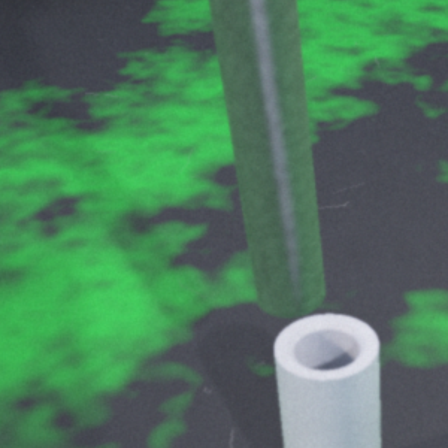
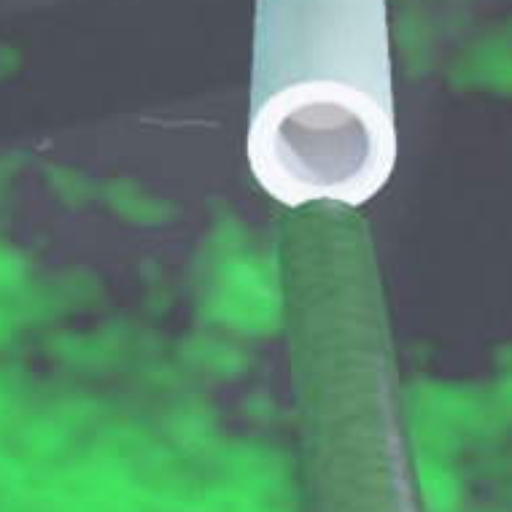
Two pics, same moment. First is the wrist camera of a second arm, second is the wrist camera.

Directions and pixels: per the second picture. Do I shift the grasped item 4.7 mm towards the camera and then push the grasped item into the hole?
No. Swing the grasped item's rear end 5° left and 2° towards the camera, pivoting on its tip. Then make that move, and slide it straight in.
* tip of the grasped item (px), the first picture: (291, 294)
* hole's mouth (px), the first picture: (326, 345)
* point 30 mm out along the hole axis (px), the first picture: (315, 168)
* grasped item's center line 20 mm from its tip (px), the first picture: (276, 178)
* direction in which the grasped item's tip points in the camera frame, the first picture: [0.04, 0.73, 0.68]
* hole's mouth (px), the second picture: (321, 148)
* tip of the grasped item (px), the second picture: (322, 237)
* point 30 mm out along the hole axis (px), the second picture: (323, 308)
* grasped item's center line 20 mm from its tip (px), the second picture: (342, 356)
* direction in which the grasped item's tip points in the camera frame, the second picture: [-0.14, -0.66, 0.73]
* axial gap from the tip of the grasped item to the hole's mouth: 10.3 mm
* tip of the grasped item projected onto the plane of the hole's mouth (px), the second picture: (322, 186)
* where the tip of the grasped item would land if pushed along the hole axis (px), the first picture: (295, 350)
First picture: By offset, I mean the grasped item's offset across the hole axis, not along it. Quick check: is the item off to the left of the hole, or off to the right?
It's off to the left.
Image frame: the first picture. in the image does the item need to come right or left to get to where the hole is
right
